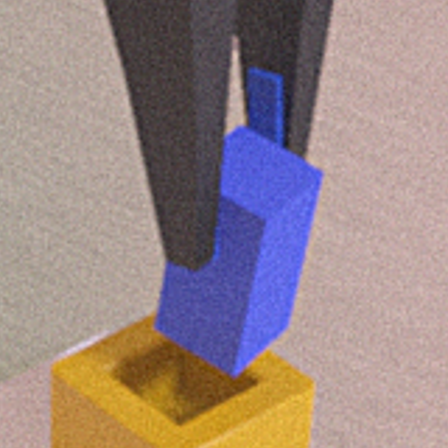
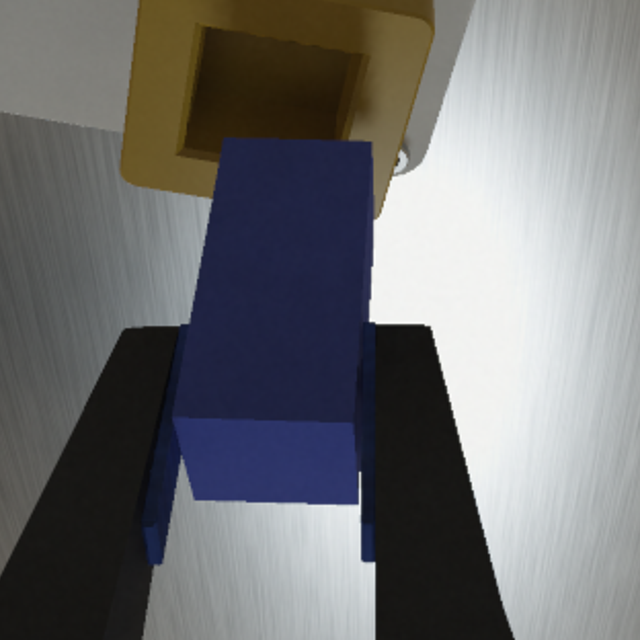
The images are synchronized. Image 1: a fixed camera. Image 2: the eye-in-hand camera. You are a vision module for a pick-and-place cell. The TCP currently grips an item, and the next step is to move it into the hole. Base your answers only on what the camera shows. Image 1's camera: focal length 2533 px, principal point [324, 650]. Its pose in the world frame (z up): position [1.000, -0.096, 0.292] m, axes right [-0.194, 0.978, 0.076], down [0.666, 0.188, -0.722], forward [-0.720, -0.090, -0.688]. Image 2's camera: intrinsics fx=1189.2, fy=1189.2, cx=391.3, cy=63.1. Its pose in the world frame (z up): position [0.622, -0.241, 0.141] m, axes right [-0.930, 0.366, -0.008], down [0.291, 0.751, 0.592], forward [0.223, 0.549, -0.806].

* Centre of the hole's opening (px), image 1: [183, 374]
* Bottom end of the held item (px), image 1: [221, 328]
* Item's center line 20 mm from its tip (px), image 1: [240, 236]
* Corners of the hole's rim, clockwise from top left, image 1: [105, 369], [186, 327], [260, 379], [179, 422]
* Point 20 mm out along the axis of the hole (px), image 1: [187, 275]
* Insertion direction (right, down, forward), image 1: [-0.08, 0.72, 0.69]
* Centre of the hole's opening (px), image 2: [269, 106]
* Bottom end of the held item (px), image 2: [302, 187]
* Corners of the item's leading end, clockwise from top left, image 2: [223, 137], [372, 141], [374, 232], [238, 229]
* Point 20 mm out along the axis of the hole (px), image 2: [252, 226]
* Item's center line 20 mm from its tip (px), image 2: [284, 340]
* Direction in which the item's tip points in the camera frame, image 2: [0.04, -0.70, 0.71]
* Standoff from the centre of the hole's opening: 9.1 mm
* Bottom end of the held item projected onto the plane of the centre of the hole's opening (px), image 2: [307, 135]
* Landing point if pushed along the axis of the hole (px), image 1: [218, 371]

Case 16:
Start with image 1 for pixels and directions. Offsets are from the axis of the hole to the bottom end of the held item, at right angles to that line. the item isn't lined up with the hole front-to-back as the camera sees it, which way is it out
back, away from the camera

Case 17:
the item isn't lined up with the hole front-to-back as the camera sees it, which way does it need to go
forward, toward the camera

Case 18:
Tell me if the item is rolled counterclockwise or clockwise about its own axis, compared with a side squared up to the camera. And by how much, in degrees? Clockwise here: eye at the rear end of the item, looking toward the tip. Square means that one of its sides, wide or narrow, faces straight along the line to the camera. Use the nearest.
27.0° clockwise

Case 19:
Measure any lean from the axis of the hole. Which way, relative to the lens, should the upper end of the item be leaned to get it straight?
Away from the lens

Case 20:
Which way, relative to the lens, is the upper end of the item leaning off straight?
Toward the lens

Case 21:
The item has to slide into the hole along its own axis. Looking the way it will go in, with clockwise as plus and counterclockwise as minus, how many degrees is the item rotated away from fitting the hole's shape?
-12.7°

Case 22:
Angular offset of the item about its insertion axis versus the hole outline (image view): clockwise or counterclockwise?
counterclockwise

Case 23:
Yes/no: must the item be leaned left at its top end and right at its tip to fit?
yes

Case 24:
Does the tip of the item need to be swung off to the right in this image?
Yes.

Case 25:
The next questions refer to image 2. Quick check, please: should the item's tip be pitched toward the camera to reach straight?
No
